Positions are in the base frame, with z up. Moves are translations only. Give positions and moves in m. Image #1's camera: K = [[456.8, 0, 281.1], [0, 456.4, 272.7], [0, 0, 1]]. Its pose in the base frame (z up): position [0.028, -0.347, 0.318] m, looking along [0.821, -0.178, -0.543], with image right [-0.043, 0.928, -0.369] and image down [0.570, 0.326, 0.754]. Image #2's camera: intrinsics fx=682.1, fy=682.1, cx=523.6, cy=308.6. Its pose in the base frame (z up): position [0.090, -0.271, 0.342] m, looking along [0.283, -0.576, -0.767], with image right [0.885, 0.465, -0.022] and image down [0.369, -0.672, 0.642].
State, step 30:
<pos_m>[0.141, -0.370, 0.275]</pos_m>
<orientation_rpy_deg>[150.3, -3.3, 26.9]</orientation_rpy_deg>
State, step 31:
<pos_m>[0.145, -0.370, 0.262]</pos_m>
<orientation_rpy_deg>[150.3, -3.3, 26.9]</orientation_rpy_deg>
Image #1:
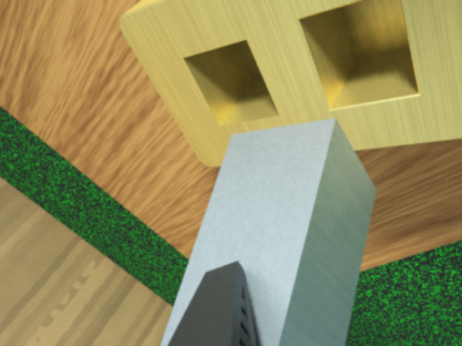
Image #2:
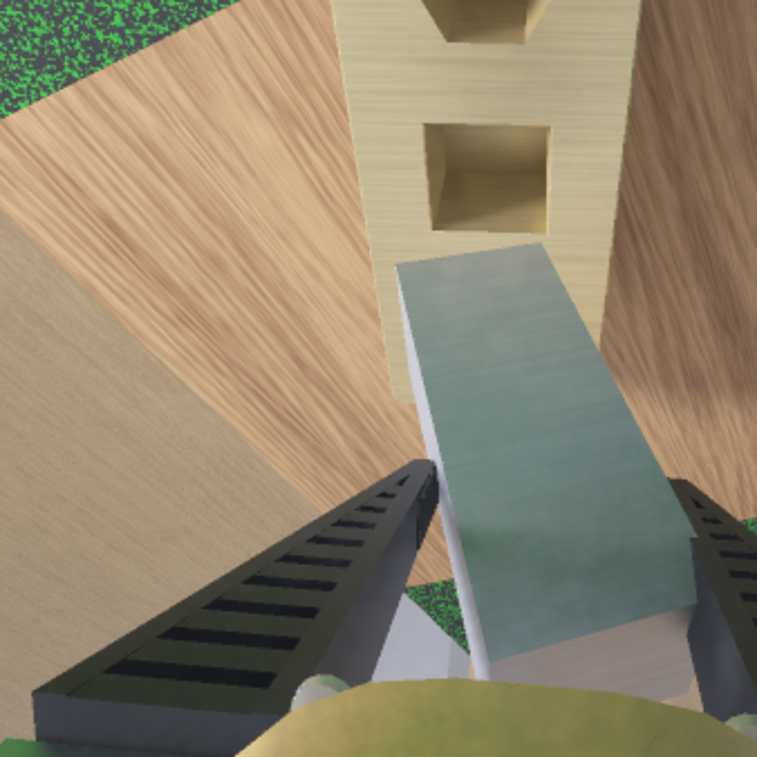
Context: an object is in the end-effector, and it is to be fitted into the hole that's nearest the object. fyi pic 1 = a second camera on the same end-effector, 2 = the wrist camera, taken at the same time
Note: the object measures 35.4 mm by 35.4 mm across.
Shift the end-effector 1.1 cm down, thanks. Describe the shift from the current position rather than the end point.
[0.000, 0.000, -0.011]
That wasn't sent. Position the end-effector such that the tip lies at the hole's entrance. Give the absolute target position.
[0.146, -0.372, 0.194]
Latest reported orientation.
[150.3, -3.3, 26.9]
